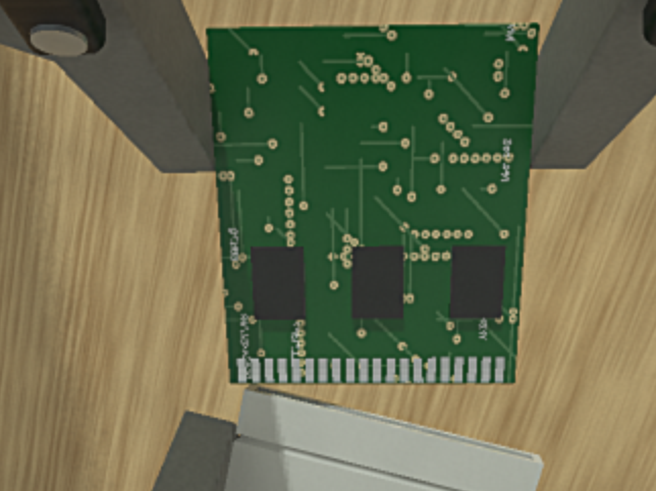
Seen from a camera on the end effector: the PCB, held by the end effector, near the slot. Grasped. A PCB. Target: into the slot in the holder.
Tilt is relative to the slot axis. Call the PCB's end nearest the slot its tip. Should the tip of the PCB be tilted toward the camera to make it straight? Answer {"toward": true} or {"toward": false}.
{"toward": true}
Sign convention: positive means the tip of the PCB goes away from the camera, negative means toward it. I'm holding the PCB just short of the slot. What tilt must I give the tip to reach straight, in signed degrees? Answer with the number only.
-6
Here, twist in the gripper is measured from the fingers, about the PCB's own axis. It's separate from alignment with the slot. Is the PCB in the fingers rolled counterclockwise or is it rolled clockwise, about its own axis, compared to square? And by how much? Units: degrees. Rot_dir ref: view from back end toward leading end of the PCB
0°
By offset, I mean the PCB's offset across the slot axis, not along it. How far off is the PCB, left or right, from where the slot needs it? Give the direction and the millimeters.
4.7 mm left
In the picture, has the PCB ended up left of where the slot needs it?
Yes
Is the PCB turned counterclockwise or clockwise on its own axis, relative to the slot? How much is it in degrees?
counterclockwise, 5°
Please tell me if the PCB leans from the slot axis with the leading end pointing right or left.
right
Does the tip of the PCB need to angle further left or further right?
Further left
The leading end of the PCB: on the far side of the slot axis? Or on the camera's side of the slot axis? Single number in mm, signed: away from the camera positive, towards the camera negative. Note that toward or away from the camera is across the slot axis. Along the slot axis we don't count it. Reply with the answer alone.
0.0
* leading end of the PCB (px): (371, 382)
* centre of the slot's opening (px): (393, 422)
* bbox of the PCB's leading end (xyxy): [231, 381, 513, 384]
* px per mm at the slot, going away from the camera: 1.6
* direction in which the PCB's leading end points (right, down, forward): [0.01, 0.93, 0.37]
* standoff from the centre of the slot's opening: 5.1 mm
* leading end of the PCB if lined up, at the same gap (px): (402, 390)
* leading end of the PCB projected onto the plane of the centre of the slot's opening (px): (363, 415)
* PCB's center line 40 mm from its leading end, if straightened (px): (441, 99)
